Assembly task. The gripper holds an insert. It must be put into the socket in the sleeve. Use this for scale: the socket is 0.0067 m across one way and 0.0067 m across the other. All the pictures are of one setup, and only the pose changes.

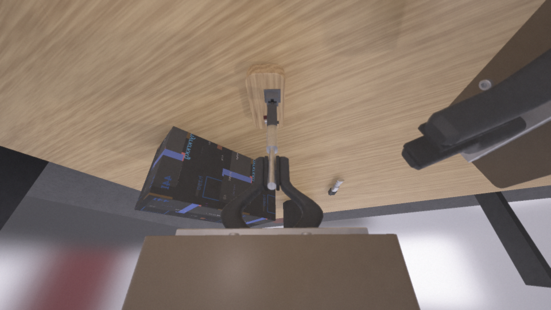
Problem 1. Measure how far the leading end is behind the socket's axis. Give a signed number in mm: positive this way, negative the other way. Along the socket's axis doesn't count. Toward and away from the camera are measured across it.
0

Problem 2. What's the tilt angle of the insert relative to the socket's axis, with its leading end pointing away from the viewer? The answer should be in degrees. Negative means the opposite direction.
0.0

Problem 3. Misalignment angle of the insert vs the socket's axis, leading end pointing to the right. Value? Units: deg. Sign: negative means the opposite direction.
0.0

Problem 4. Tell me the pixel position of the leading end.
[272, 104]

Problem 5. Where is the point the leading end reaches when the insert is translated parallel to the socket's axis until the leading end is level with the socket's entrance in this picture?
[272, 102]

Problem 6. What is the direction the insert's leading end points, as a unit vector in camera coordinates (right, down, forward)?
[0.00, -0.85, 0.52]

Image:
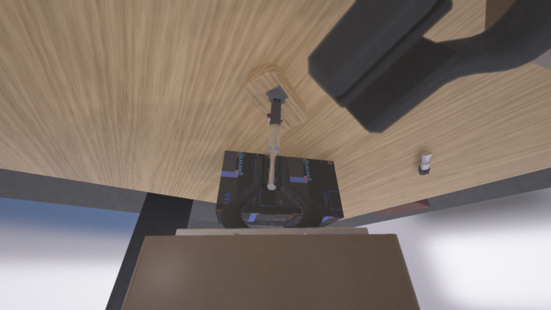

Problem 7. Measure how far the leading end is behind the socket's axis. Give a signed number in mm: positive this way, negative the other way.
0

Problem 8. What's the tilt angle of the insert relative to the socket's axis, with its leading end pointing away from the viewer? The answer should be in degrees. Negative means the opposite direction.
-3.7

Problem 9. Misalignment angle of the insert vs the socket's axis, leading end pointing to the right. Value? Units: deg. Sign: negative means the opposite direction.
3.3

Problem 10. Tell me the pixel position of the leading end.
[276, 102]

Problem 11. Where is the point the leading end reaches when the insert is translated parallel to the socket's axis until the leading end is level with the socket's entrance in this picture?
[276, 101]

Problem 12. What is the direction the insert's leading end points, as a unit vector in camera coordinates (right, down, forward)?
[0.05, -0.88, 0.46]

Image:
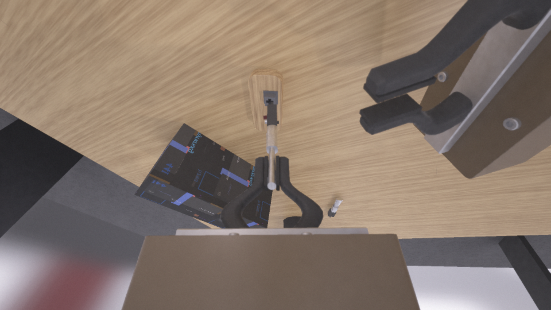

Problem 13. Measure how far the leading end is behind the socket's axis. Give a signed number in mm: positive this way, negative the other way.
-11

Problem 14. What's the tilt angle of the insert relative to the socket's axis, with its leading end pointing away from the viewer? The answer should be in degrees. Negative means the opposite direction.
-7.8

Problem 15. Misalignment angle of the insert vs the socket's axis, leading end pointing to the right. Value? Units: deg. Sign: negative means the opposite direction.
-8.6

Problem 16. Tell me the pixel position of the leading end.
[272, 104]

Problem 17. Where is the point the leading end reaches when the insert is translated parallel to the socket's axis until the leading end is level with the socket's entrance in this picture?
[275, 91]

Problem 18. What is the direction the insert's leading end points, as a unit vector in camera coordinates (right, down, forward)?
[0.00, -0.85, 0.52]
